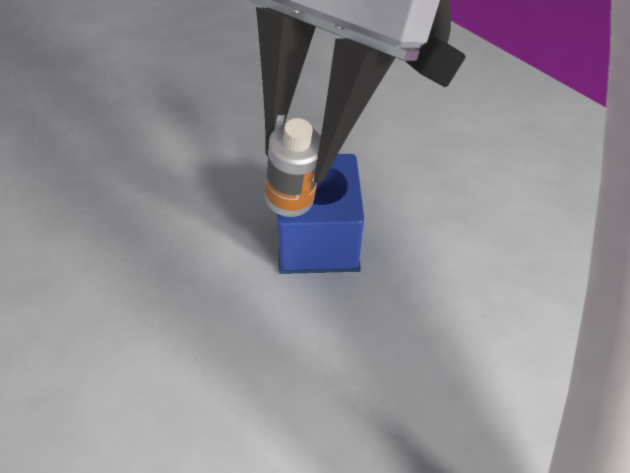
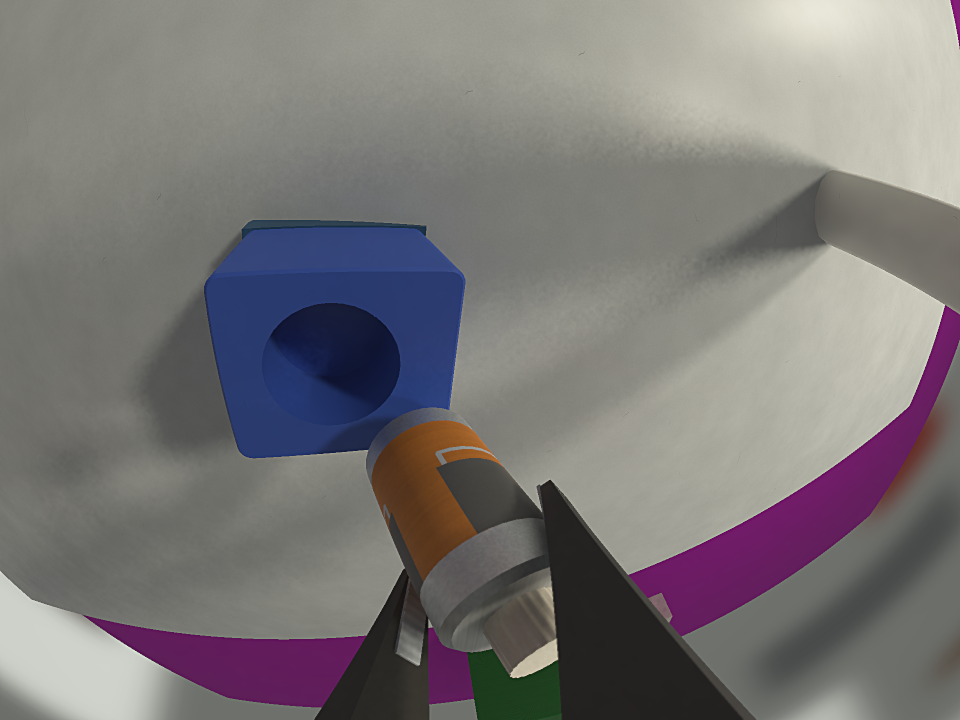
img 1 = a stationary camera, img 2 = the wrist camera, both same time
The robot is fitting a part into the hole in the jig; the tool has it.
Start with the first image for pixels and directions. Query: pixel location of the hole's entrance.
(320, 184)

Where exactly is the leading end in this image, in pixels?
(289, 198)

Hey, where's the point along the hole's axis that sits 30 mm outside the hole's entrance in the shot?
(321, 156)

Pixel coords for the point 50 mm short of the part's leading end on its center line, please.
(295, 153)

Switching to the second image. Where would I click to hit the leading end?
(419, 453)

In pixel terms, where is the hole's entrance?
(331, 369)

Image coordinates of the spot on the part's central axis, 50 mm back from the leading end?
(492, 572)

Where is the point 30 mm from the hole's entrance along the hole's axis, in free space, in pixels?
(336, 434)

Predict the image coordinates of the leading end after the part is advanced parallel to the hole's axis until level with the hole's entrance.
(410, 427)

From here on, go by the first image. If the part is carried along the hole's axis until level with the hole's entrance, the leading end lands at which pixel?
(289, 210)

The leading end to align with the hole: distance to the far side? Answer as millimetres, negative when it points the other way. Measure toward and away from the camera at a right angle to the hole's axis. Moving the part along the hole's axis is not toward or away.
26.7

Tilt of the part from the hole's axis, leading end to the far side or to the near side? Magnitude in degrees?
Far side, 6°

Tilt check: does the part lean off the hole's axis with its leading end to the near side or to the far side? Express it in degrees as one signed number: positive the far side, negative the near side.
6

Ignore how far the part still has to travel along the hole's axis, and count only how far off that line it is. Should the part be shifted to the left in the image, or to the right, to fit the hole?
It should be shifted to the right.

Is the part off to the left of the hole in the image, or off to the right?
It's off to the left.

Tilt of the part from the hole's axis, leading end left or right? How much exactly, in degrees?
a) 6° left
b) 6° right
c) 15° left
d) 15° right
a

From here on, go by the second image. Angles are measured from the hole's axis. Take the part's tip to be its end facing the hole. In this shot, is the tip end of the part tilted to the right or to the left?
It's tilted to the left.

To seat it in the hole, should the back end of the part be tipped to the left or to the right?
left
